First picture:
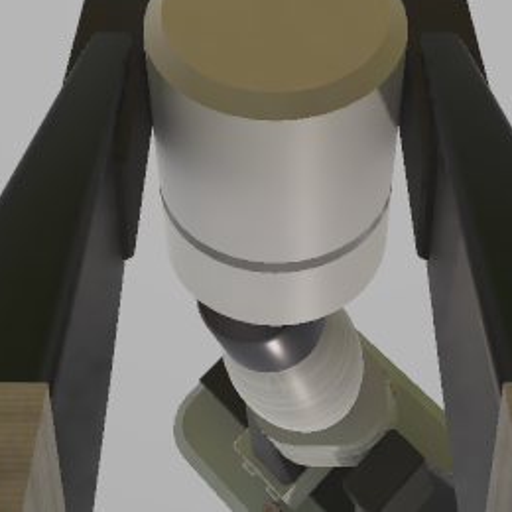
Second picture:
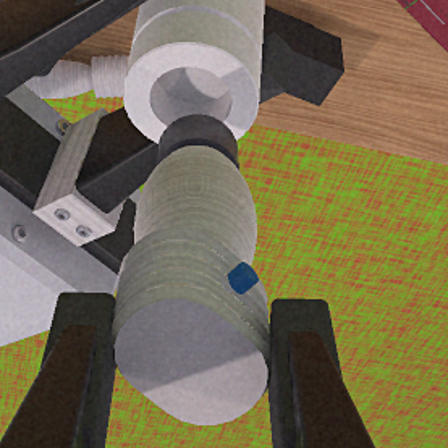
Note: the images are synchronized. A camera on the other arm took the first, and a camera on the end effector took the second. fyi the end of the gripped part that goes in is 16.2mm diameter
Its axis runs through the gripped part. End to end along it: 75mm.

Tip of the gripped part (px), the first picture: (252, 286)
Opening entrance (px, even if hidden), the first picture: (275, 230)
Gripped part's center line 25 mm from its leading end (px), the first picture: (285, 340)
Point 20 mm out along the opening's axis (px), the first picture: (275, 316)
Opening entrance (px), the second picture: (190, 101)
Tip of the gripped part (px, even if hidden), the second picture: (197, 151)
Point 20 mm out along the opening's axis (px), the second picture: (182, 164)
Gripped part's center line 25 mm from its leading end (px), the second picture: (196, 205)
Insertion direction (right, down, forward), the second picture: [0.07, -0.74, 0.66]
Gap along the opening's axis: 13.3 mm
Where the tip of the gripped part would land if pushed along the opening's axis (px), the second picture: (202, 109)
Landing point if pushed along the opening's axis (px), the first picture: (250, 227)
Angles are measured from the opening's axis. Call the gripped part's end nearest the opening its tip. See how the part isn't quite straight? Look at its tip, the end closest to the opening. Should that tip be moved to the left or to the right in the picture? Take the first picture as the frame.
Right
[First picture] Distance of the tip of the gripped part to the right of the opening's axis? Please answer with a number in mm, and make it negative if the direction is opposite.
-3.2
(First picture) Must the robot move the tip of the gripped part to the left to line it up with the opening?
No
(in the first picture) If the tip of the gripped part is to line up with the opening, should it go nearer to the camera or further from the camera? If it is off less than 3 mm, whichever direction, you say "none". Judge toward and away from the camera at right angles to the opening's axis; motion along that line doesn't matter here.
none
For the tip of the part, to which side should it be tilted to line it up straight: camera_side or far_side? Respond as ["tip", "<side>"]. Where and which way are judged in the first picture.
["tip", "far_side"]
